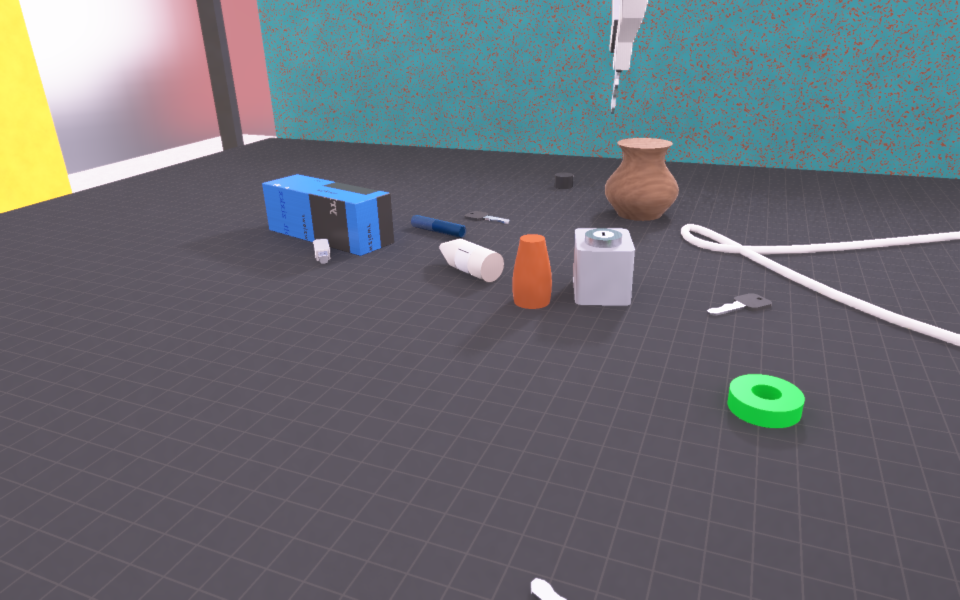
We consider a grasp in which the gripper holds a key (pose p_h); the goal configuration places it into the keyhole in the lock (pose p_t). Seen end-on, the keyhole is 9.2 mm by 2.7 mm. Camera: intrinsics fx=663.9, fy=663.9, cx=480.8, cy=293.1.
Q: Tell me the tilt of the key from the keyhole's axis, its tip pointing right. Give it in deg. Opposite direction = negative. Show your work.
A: Tip at (612, 113)
20 mm back along its center line: (615, 84)
If it were straight, that would be at (613, 82)
The difference has a component of 2.1 px right
At about 1.54 px/mm, that's 2.1 / 1.54 = 1.4 mm
Its rear end leans asin(1.4 / 20) = 4° that way, so its tip points left
Answer: -4

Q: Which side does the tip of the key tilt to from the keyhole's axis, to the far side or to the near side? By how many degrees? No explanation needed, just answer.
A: far side, 13 degrees
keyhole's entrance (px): (603, 234)
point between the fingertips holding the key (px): (618, 58)
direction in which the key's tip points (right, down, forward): [0.00, 0.79, 0.61]
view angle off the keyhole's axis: 72 degrees
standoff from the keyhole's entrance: 88.1 mm
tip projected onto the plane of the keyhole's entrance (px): (605, 237)
